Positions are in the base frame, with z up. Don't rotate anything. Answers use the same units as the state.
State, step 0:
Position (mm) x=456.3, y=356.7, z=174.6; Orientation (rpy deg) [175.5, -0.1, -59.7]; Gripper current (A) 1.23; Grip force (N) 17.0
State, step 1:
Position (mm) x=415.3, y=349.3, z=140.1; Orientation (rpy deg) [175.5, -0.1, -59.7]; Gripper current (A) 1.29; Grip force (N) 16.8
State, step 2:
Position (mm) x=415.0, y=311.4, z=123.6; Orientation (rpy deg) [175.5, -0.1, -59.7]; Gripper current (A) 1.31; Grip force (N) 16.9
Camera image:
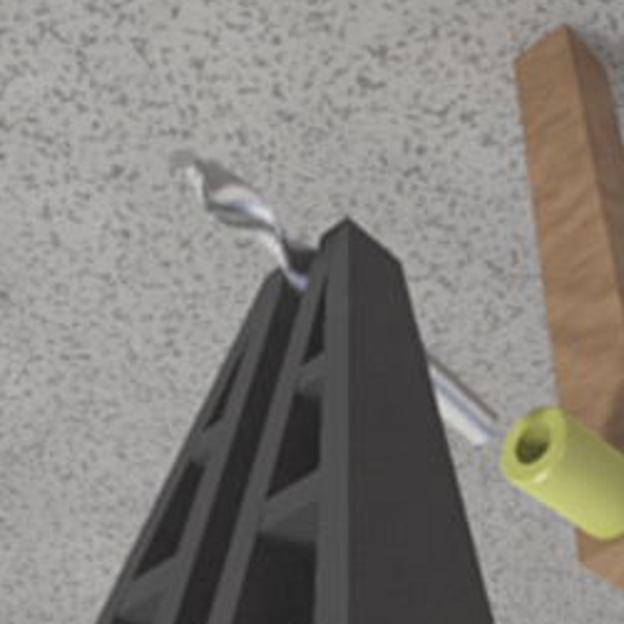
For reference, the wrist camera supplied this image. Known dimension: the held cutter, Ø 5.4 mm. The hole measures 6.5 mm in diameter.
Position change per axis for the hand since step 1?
x=-0.3, y=-37.9, z=-16.5

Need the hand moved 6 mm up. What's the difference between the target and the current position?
x=0.0, y=0.0, z=6.0

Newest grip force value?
16.9 N
